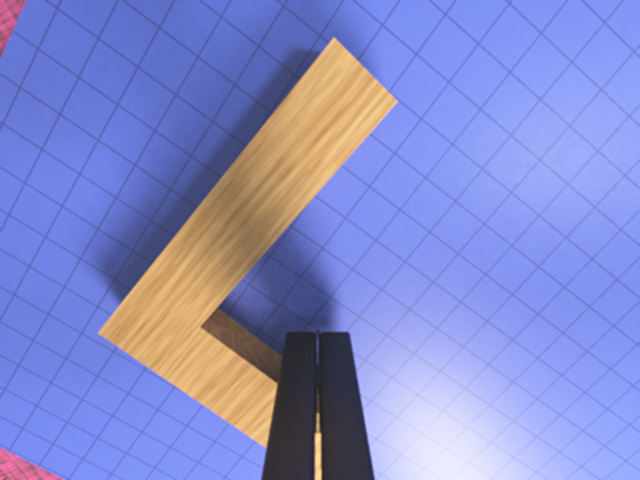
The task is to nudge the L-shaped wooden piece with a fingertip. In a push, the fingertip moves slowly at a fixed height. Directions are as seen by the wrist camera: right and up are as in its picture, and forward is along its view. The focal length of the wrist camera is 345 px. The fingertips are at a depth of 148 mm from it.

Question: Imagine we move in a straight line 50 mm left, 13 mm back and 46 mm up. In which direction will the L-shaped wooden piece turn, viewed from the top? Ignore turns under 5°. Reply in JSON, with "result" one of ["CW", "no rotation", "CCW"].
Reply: {"result": "no rotation"}
